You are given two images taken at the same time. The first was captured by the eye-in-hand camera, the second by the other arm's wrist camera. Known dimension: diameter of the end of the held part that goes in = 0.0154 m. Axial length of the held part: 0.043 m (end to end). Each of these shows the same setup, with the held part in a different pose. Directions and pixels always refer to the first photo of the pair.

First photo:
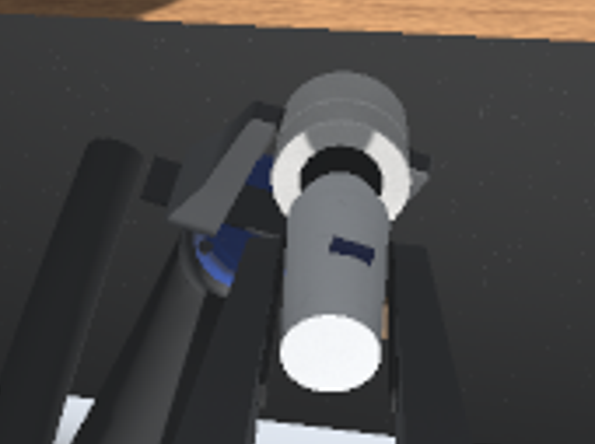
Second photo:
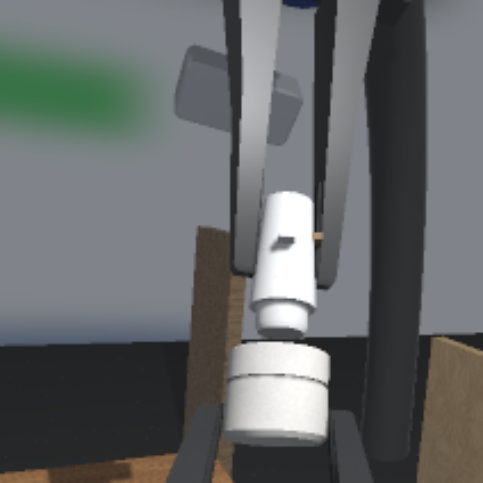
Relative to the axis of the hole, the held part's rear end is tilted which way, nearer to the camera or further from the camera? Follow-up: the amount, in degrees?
0°
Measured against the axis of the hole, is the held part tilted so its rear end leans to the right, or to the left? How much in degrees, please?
0°
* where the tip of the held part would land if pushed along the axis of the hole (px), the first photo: (340, 183)
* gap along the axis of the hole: 6 mm

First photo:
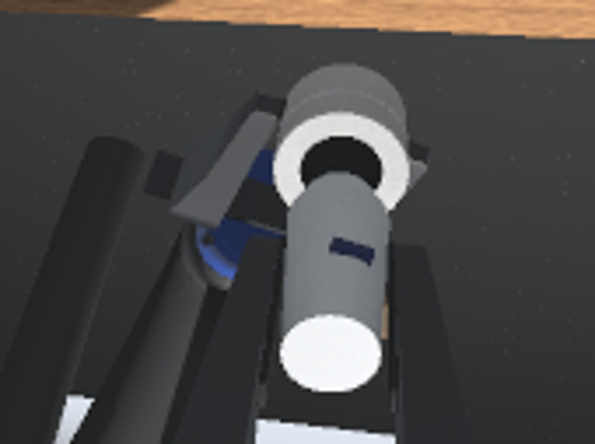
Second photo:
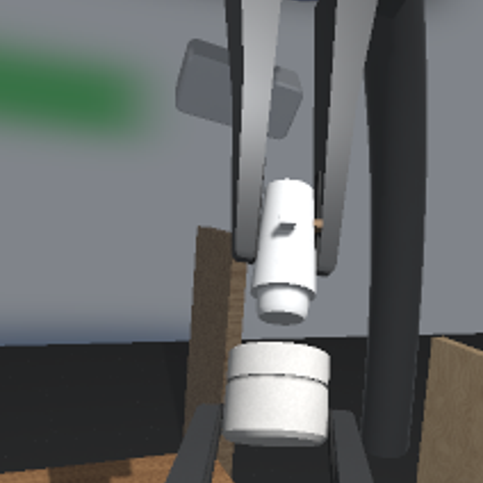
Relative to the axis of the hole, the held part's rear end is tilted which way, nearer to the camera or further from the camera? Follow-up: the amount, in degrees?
0°
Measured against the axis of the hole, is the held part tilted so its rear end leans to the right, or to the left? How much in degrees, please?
0°
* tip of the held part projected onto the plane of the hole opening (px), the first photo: (341, 171)
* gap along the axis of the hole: 11 mm

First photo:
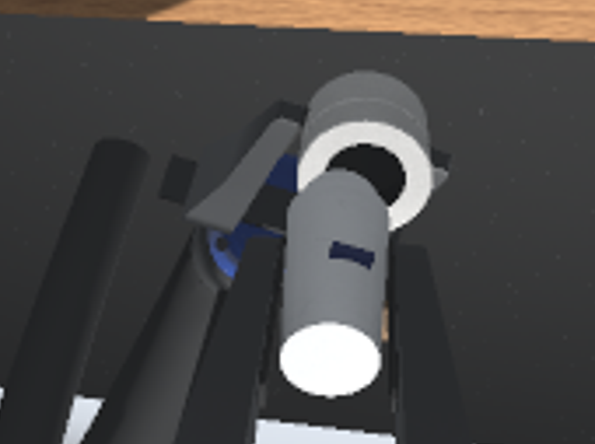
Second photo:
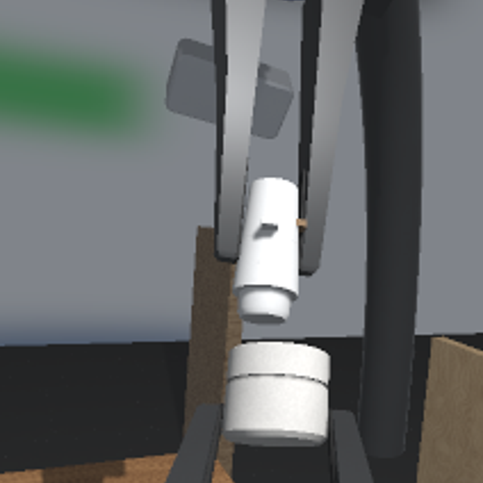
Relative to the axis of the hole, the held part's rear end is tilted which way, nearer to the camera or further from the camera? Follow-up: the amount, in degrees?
3° further
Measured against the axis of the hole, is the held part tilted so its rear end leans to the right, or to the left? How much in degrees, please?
0°
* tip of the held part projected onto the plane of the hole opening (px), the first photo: (341, 169)
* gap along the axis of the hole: 11 mm

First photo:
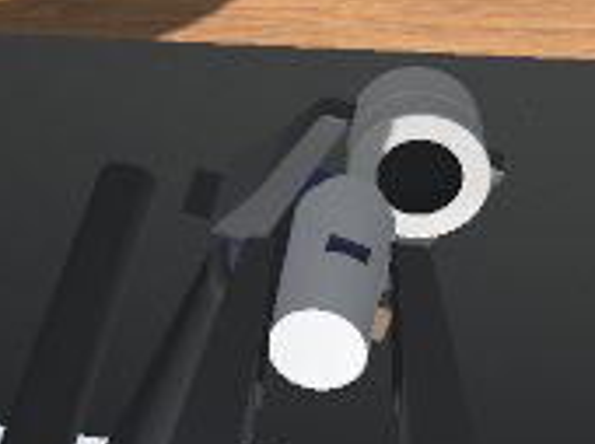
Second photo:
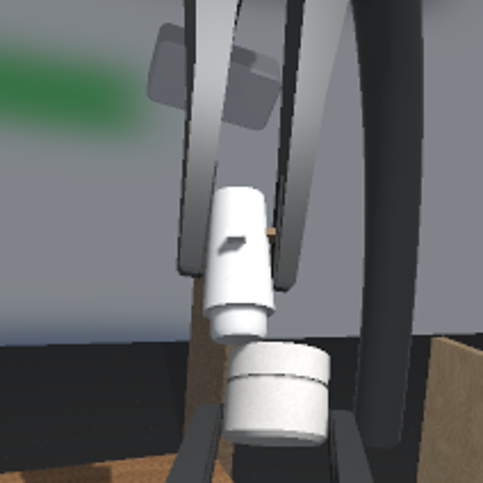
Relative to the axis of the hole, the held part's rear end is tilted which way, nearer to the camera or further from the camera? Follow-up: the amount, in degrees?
0°
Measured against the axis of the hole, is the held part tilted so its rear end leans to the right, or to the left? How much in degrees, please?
6° left
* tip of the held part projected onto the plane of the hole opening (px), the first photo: (349, 200)
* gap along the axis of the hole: 1 mm
